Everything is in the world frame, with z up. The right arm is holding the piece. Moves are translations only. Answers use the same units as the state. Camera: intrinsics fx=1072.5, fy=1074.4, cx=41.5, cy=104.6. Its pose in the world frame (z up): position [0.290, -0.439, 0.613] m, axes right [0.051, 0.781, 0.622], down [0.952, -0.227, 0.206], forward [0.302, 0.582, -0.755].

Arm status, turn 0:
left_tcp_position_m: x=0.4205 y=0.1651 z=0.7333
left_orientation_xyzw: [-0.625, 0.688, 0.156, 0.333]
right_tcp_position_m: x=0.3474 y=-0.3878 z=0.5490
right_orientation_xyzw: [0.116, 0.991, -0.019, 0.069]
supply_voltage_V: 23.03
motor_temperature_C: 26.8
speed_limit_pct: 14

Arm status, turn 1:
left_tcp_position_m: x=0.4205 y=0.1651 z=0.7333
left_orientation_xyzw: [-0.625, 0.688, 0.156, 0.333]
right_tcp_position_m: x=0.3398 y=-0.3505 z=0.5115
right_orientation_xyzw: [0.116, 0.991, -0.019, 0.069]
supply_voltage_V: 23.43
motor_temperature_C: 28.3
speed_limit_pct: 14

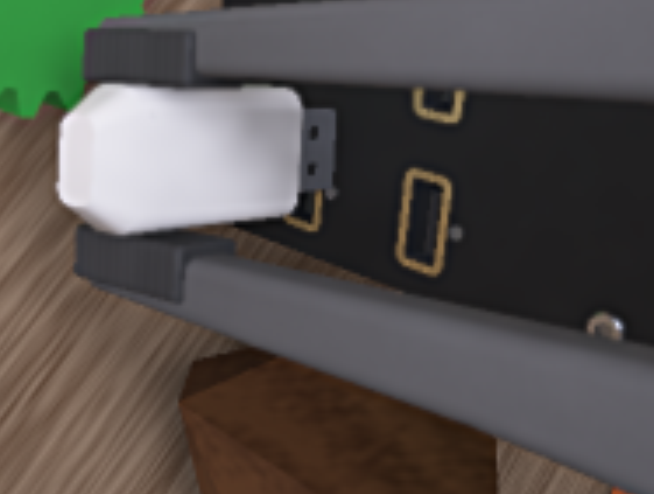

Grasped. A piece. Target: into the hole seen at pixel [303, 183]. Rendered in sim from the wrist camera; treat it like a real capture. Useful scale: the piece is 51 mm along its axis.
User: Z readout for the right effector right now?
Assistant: 0.5115 m
